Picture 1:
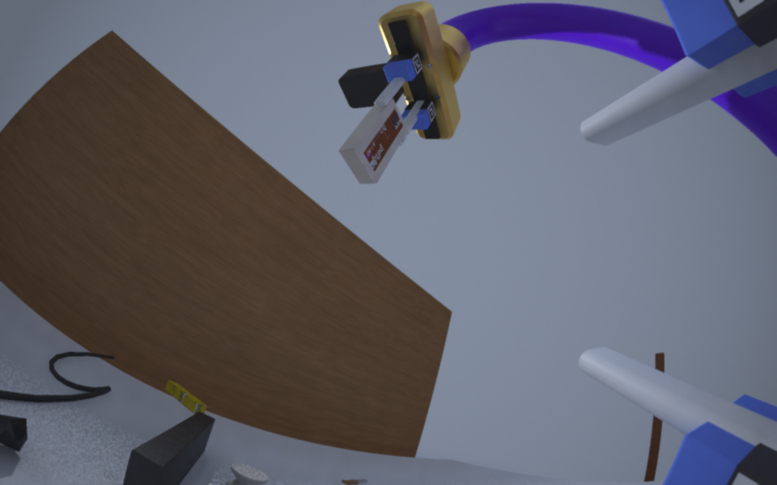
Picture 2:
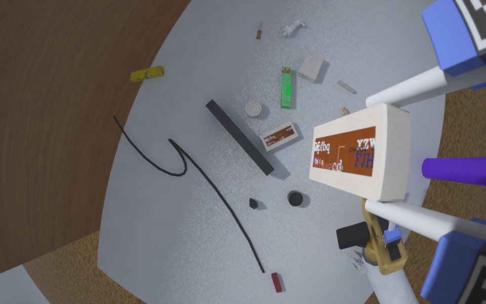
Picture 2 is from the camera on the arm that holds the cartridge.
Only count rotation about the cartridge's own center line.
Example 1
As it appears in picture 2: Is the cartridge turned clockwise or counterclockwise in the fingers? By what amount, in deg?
Clockwise, 6°
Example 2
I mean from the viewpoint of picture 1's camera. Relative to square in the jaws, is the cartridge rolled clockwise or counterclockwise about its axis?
Counterclockwise
